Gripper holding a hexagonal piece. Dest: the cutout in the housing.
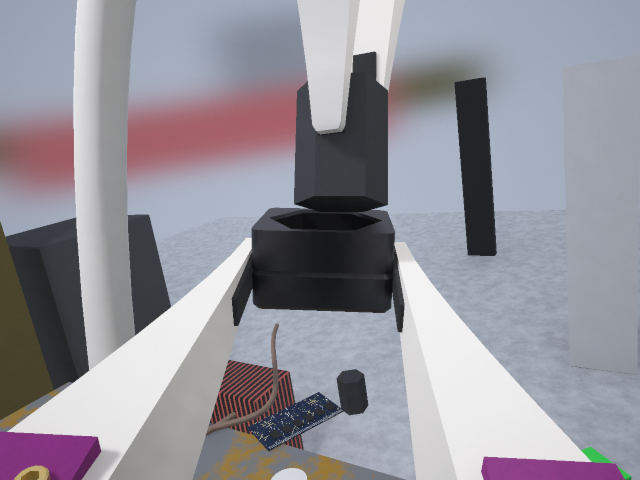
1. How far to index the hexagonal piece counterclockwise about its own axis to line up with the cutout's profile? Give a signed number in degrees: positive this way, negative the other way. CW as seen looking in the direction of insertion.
0
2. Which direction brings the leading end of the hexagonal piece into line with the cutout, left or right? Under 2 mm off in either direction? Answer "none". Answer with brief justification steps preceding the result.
Leading end at [340, 204], cutout at [325, 219]
Gap along the axis ≈ 5.0 mm
Pushed straight in, it lands at [340, 219]
Its miss has a component of 14.7 px right
Scale that way ≈ 3.01 px/mm
Offset = 14.7 / 3.01 = 4.9 mm
=> left
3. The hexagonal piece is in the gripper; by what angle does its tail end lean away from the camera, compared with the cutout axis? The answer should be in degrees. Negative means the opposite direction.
21
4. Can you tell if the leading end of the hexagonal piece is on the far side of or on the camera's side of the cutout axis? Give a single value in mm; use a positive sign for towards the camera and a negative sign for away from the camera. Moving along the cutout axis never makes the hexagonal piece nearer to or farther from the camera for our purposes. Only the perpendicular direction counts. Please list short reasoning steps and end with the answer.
Leading end at [340, 204], cutout at [325, 219]
Gap along the axis ≈ 5.0 mm
Pushed straight in, it lands at [340, 219]
Its miss has a component of 0.2 px towards the camera
Scale that way ≈ 0.6 px/mm
Offset = 0.2 / 0.6 = 0.3 mm
=> 0.3
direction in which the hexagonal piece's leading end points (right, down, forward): [-0.02, 0.99, -0.12]
